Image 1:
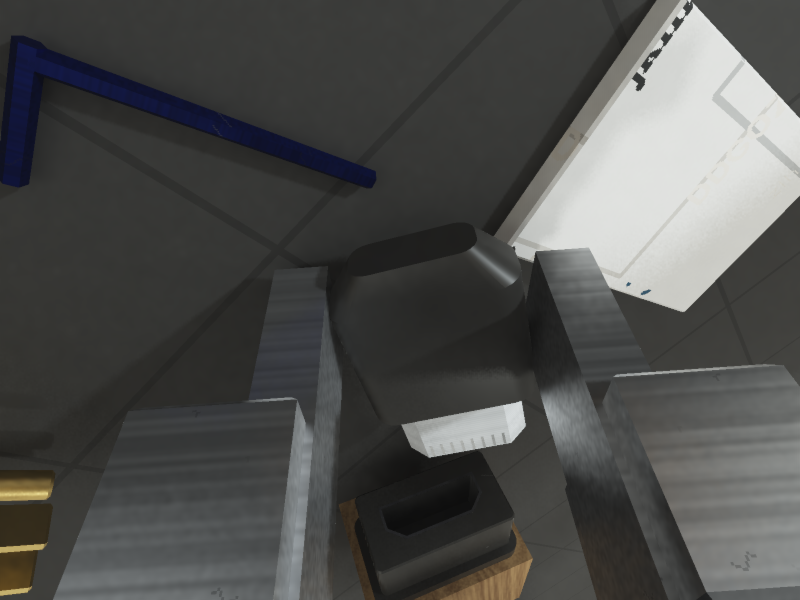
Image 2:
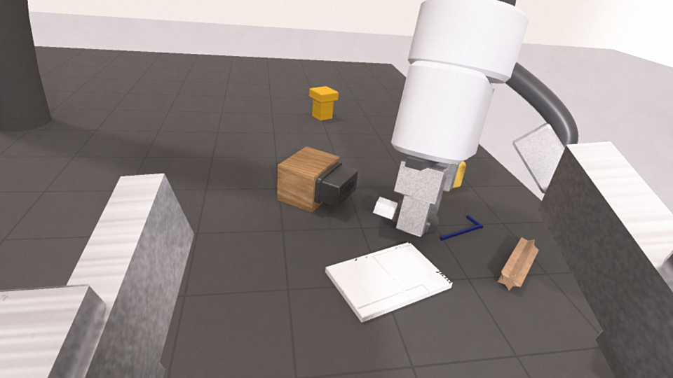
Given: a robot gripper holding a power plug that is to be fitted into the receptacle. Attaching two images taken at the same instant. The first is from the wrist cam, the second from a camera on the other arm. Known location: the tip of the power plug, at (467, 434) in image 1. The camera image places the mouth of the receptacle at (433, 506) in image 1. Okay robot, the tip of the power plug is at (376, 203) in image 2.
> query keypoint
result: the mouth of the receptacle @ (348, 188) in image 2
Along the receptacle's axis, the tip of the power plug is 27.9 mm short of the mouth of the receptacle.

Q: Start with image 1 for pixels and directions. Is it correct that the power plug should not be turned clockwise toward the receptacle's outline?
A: Yes
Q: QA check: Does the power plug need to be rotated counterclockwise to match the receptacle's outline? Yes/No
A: Yes
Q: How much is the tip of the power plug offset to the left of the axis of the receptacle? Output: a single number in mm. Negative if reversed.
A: -7.2
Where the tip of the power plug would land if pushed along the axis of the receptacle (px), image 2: (343, 192)
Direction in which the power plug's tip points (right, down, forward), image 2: [-0.93, -0.34, 0.14]
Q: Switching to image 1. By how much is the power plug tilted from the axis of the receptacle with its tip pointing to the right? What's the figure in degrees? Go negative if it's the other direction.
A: 11.8
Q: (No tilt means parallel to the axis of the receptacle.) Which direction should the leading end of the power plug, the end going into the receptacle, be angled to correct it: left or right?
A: left
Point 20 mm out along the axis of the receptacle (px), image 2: (371, 196)
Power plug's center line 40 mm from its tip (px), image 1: (421, 283)
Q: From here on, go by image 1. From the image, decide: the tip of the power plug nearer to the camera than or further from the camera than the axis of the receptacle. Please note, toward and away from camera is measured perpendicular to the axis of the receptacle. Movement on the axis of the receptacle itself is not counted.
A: Further
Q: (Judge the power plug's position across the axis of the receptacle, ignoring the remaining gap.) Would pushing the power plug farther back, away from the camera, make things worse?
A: Yes
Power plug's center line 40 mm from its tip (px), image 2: (428, 222)
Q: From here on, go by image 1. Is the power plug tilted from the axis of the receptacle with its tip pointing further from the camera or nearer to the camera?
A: Nearer
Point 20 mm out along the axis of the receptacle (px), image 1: (431, 465)
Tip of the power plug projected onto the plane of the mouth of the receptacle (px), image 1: (463, 495)
